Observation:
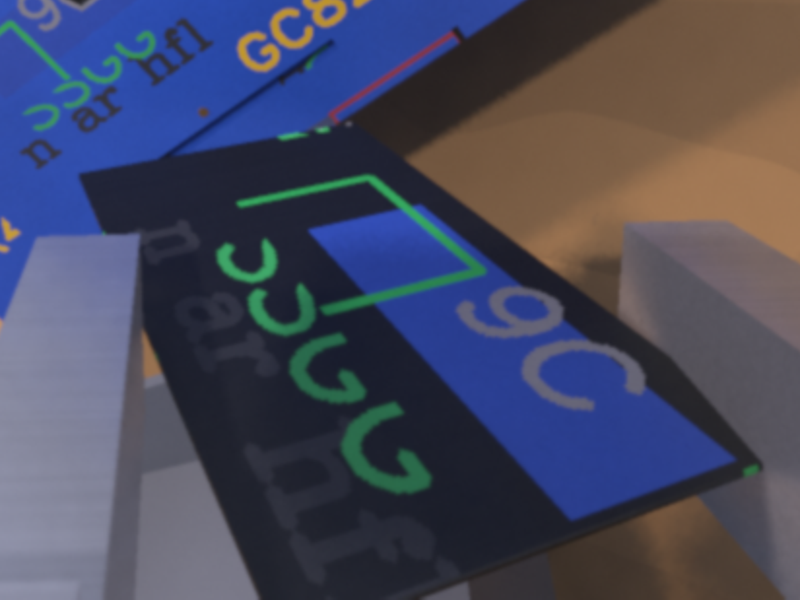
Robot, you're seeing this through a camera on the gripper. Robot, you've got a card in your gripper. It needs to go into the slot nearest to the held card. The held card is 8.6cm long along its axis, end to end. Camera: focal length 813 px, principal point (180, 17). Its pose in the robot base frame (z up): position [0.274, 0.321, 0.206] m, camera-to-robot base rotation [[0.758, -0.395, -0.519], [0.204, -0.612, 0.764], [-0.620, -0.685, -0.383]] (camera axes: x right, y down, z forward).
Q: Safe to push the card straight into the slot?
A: No. Swing the card's tail end 15.8° left and 8.6° away from the camera, pivoting on its tip. Twist it 37.4° counterclockwise, as seen from its tail end. Then push it straight in.
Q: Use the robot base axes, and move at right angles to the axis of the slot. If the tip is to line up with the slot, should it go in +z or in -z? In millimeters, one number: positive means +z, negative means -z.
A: -0.1
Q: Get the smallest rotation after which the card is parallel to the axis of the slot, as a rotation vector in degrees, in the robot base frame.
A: [0, 0, -18]
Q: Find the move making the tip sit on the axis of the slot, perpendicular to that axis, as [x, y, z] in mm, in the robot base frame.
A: [-0.5, -0.2, -0.1]
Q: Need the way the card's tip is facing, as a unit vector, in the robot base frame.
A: [-0.61, 0.79, 0.00]
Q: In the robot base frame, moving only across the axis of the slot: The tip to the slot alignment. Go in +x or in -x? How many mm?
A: -x, 0.5 mm
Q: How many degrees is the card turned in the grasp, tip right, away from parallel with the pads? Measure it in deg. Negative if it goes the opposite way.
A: -16.9
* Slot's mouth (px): (216, 125)
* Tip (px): (222, 148)
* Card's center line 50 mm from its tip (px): (358, 304)
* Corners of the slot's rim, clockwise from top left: (102, 196), (331, 38), (339, 48), (111, 204)
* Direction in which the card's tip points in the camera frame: [-0.30, -0.25, 0.92]
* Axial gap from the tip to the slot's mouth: 8.2 mm
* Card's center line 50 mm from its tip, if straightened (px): (263, 376)
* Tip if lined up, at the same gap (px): (220, 150)
